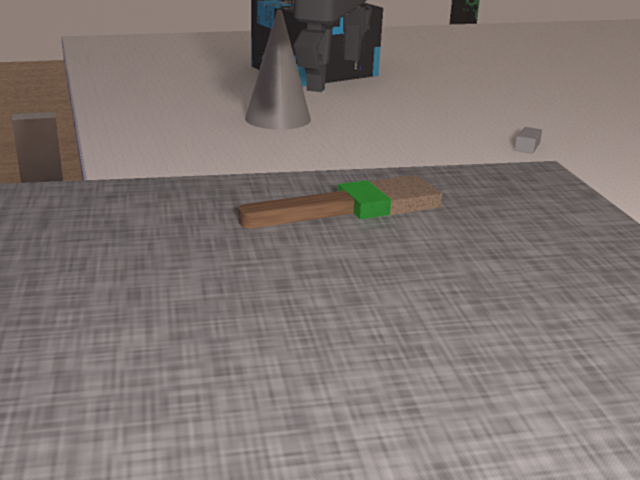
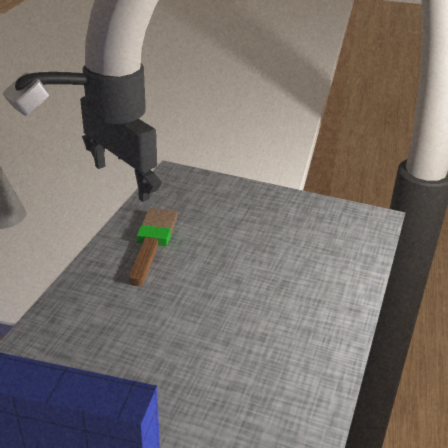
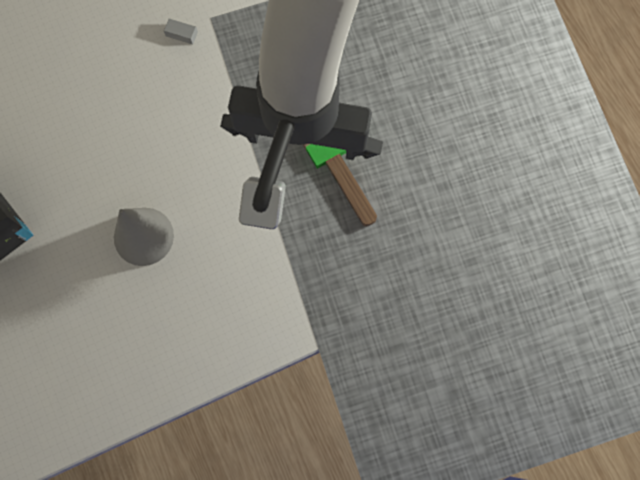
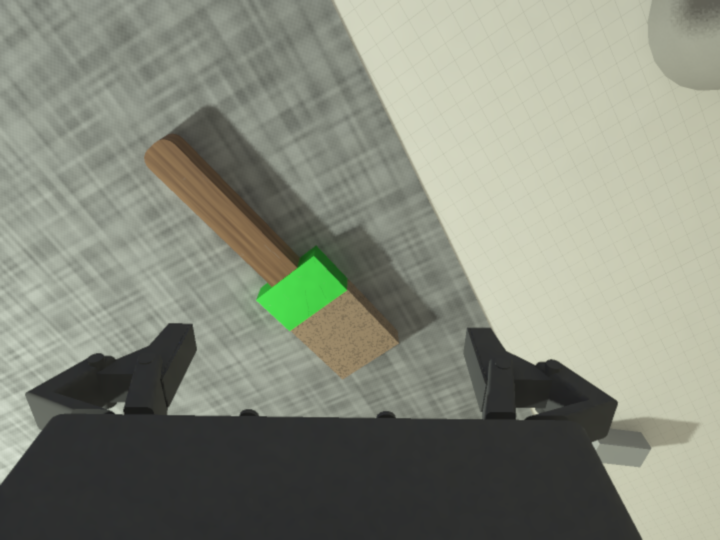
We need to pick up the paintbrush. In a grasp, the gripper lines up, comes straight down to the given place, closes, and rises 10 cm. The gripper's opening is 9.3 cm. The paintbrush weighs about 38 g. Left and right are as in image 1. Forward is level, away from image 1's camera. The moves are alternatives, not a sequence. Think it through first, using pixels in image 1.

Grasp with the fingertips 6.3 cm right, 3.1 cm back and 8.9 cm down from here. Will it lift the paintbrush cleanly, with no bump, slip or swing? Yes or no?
Open fingertips: (399, 223) and (422, 179)
Their height above the table: 0.8 cm
Way in: clear.
The fingers overlap it by 0.4 cm from their tips.
They meet a corner or a slope.
That's too steep for friction to hold.
Answer: No

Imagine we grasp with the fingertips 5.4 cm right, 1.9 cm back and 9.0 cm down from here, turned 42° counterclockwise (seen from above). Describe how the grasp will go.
Open fingertips: (370, 173) and (430, 216)
Their height above the table: 0.8 cm
Way in: clear.
The fingers overlap it by 0.4 cm from their tips.
Width at the pads: 4.1 cm
Once gripped, the pads press on it head-on.
Weight: about 38 g
Center of mass: (353, 200), 3.9 cm horizontally from the middle of where it's gripped
The pads can hold that.
Answer: It's held firmly, and lifts cleanly.

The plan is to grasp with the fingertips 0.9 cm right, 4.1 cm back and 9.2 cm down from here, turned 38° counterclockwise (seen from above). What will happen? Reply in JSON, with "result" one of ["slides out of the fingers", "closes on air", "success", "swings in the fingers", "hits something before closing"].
Open fingertips: (320, 184) and (367, 231)
Their height above the table: 0.5 cm
Way in: clear.
The fingers overlap it by 0.7 cm from their tips.
Width at the pads: 1.7 cm
Once gripped, the pads press on it head-on.
Weight: about 38 g
Center of mass: (353, 200), 1.1 cm horizontally from the middle of where it's gripped
The pads can hold that.
Answer: {"result": "success"}

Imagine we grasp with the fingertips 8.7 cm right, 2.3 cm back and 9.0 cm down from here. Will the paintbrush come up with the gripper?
Open fingertips: (431, 221) and (448, 177)
Their height above the table: 0.7 cm
Way in: clear.
The fingers overlap it by 0.5 cm from their tips.
They meet a corner or a slope.
That's too steep for friction to hold.
Answer: No

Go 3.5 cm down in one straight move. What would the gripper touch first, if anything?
Path of the gripper's tip: (335, 73) to (333, 117)
Height above the table: 9.7 cm to 6.2 cm
Nothing is in the way.
Answer: Nothing
